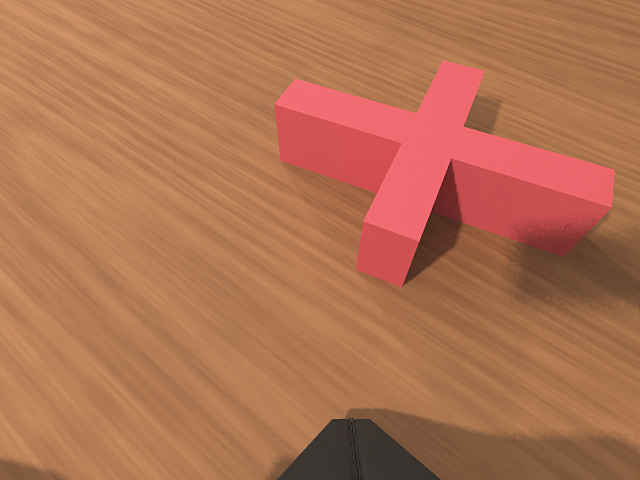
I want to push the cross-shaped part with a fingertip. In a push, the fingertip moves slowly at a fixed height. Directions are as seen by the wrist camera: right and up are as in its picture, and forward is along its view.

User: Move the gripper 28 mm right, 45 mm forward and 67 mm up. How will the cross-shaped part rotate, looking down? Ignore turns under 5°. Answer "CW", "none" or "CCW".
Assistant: none

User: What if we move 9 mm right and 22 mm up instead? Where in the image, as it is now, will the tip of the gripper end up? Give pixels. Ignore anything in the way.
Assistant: (379, 355)

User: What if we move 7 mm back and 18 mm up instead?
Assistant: (352, 374)
